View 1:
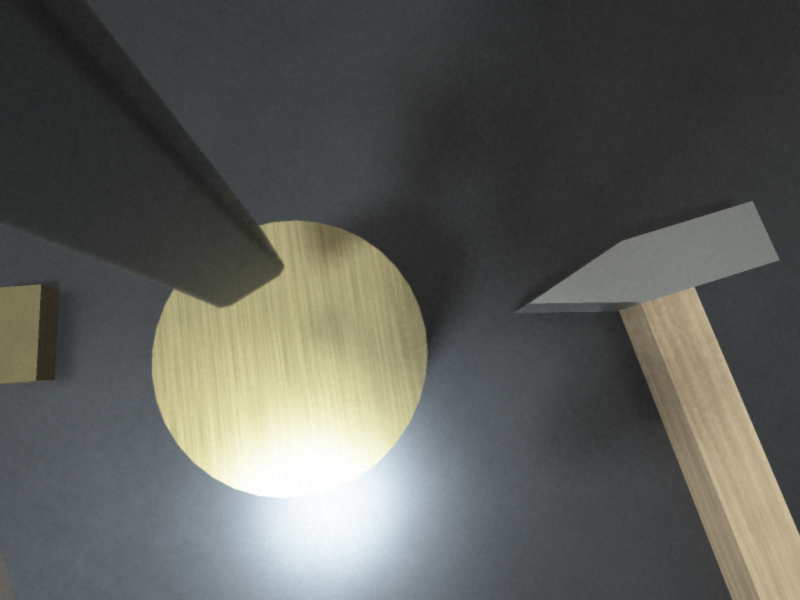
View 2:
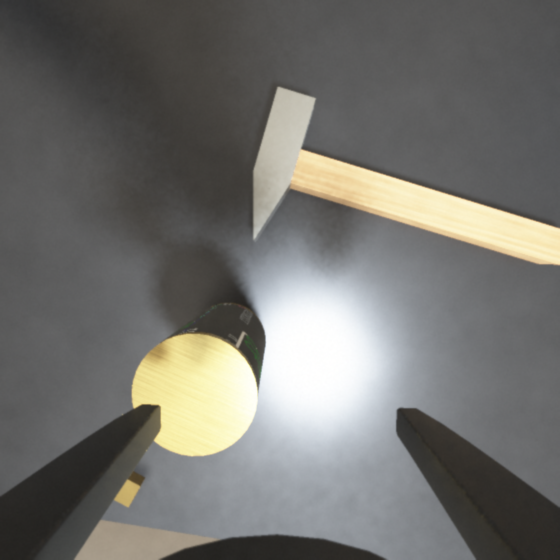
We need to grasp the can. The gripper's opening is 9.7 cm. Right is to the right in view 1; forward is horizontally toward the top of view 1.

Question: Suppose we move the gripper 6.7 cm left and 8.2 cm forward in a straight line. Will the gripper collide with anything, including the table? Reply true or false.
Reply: false
